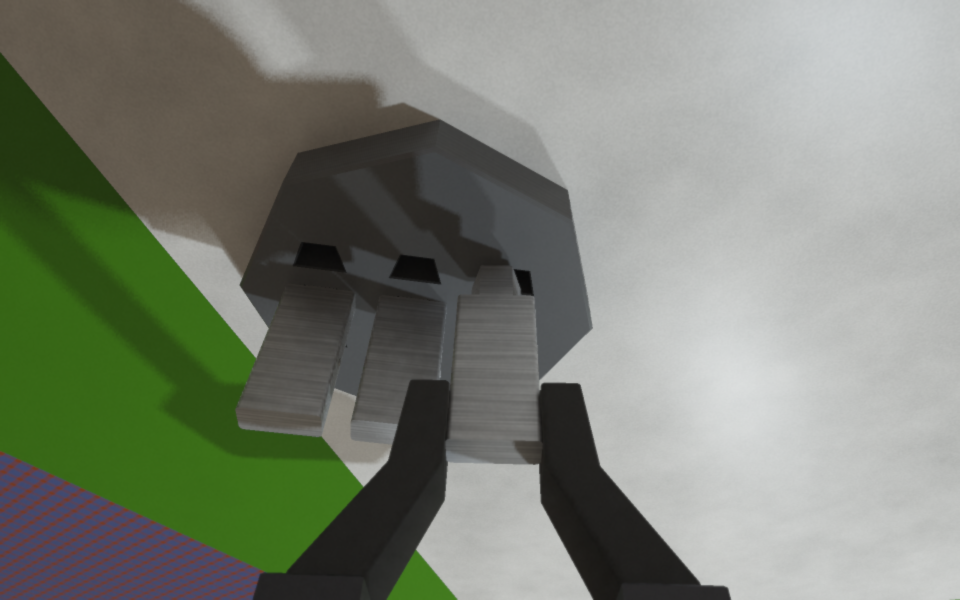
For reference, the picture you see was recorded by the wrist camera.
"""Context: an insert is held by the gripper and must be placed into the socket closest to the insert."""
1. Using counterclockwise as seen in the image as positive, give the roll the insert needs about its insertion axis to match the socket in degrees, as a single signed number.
-8

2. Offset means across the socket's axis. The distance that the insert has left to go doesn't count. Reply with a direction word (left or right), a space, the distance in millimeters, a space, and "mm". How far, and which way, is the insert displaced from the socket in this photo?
left 4.1 mm

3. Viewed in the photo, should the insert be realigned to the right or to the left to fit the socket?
Right

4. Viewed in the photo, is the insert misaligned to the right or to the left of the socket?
Left

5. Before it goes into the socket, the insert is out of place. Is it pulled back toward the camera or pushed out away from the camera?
Pulled back

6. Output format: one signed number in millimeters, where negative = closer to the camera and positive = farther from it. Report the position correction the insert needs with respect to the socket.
3.1
